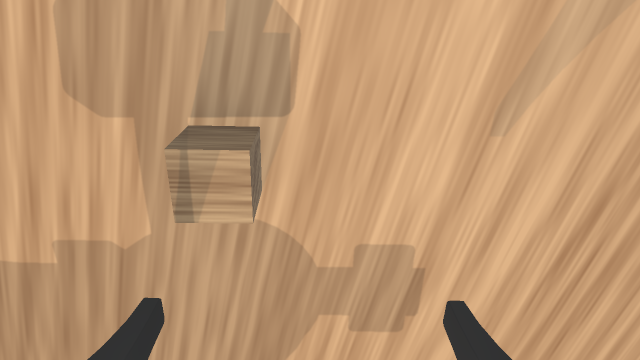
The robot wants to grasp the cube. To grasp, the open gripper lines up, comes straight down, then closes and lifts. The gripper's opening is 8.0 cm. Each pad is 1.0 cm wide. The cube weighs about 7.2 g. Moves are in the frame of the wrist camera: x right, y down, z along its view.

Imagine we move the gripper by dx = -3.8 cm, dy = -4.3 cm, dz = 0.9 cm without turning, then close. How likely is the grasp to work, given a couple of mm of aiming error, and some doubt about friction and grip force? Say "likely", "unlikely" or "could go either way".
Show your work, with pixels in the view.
Open fingertips: (50, 158) and (312, 163)
Their height above the table: 1.0 cm
Way in: clear.
The fingers overlap it by 1.3 cm from their tips.
Width at the pads: 2.2 cm
Once gripped, the pads press on it head-on.
Weight: about 7.2 g
Center of mass: (219, 172), 0.3 cm horizontally from the middle of where it's gripped
The pads can hold that.
Answer: likely

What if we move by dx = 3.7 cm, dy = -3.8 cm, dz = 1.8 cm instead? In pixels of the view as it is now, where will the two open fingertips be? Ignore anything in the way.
(298, 175) and (539, 180)

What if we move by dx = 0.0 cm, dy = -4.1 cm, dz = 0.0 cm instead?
(163, 163) and (444, 168)
